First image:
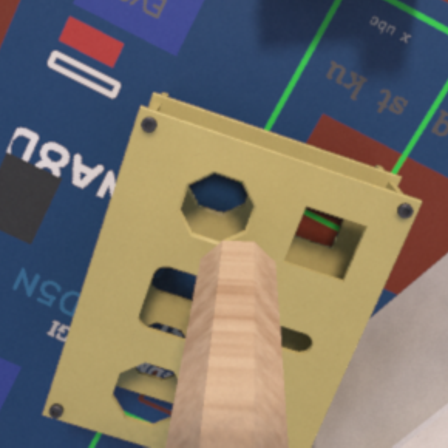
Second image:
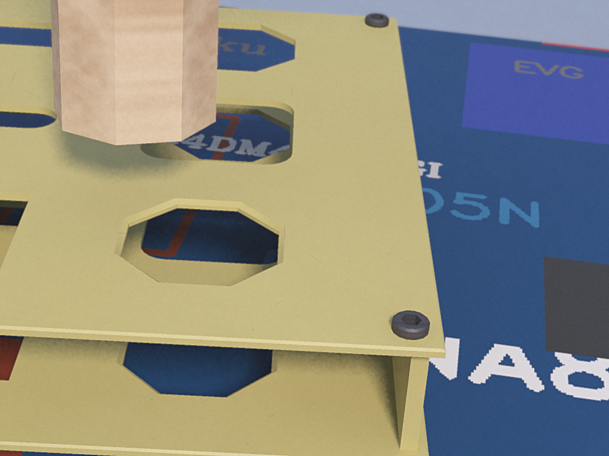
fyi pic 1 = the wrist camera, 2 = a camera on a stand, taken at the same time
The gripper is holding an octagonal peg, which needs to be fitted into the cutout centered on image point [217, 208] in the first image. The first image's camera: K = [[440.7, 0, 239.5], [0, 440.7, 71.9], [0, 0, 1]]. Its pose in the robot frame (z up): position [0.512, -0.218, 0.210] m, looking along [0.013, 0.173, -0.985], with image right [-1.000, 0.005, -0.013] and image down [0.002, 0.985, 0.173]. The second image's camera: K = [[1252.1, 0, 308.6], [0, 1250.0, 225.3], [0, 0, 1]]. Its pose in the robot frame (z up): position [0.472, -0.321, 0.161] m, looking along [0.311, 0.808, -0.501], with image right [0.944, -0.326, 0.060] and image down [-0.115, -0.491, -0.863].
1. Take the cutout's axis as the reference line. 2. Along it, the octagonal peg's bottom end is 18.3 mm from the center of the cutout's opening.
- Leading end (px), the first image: [237, 274]
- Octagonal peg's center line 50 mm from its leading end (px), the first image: [230, 405]
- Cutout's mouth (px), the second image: [201, 239]
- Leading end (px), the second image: [134, 114]
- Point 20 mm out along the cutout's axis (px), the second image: [203, 140]
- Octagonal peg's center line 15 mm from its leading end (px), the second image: [134, 35]
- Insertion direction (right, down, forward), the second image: [-0.06, 0.86, 0.50]
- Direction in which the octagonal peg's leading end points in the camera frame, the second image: [-0.06, 0.90, 0.44]
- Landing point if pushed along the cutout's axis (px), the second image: [135, 201]
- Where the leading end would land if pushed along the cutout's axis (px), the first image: [238, 246]
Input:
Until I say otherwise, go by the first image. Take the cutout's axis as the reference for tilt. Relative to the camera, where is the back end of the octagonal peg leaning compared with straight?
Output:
Away from the camera
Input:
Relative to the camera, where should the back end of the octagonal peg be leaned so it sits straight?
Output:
Toward the camera
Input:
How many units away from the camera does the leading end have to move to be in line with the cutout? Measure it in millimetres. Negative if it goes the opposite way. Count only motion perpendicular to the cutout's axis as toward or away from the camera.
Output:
-16
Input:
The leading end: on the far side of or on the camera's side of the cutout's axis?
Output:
Far side
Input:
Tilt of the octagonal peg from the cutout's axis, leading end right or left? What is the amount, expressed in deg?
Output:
Right, 1°
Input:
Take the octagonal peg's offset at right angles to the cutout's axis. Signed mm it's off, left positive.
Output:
-10 mm
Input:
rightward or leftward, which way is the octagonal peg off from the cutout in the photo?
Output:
rightward
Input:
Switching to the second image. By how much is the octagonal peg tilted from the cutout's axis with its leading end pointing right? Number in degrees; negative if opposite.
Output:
0
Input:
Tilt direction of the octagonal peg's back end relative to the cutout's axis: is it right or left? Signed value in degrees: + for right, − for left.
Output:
0
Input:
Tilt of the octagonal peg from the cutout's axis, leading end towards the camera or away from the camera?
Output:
Towards
